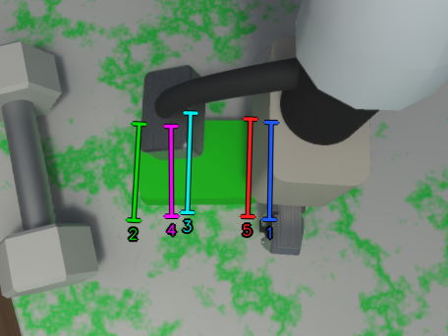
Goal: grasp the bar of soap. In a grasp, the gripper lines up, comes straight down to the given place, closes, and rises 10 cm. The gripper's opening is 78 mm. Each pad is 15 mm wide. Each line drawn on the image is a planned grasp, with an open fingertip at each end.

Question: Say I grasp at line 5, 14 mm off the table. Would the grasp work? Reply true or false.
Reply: true
